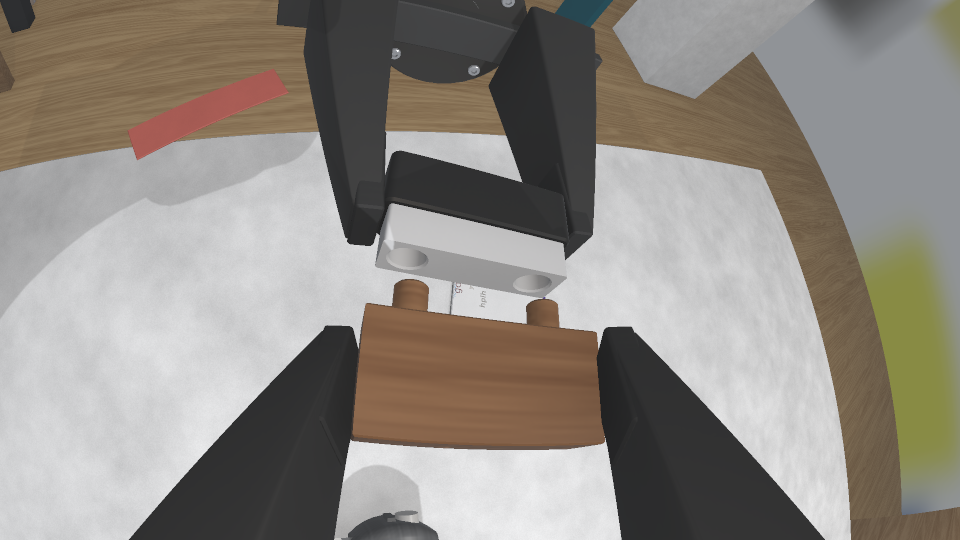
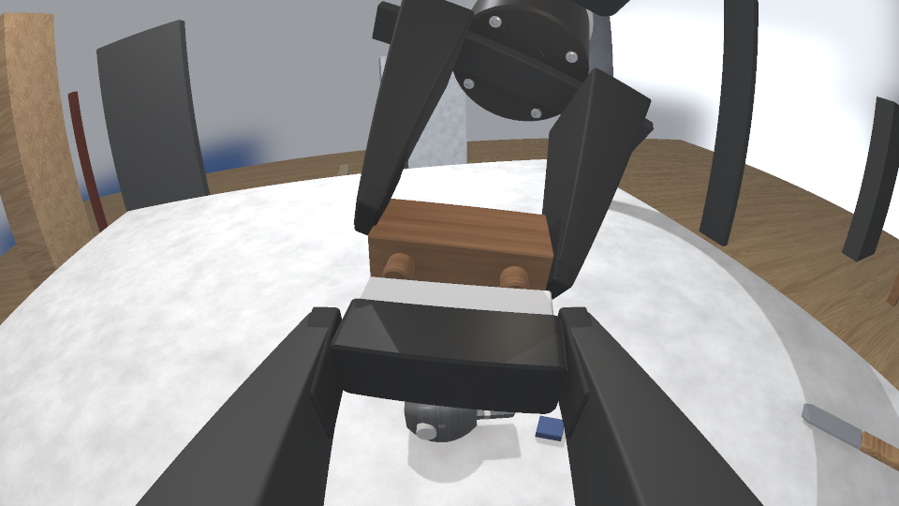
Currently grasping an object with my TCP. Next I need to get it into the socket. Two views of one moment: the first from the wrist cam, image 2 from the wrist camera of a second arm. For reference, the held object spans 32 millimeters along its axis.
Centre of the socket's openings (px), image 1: (472, 272)
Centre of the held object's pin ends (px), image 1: (479, 295)
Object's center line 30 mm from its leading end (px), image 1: (478, 435)
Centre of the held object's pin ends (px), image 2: (454, 288)
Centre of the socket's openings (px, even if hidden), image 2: (458, 304)
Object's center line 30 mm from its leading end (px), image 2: (464, 230)
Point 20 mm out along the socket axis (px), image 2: (466, 257)
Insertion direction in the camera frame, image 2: [-0.13, 0.55, -0.82]
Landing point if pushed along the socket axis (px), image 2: (451, 303)
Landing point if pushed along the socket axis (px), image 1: (480, 273)
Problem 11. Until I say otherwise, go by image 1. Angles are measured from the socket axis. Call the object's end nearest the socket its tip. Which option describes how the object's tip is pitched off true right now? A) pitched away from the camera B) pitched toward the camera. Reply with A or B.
B
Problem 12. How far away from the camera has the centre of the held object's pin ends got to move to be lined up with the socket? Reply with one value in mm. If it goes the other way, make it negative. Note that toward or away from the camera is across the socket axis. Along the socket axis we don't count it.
-0.3
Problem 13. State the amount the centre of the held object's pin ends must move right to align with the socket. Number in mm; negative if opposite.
-1.6
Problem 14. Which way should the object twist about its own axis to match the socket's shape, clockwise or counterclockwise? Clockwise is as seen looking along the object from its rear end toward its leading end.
Clockwise
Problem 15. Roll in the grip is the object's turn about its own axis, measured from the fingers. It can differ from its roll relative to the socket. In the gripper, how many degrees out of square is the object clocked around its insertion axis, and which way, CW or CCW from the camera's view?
18° CW
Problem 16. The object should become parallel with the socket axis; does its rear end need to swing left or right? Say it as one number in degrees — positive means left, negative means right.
0
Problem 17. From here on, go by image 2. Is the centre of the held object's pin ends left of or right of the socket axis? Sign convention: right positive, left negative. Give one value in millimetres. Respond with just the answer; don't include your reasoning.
-1.6
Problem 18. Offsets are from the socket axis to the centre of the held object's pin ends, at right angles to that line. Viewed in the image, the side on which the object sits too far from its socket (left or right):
Left
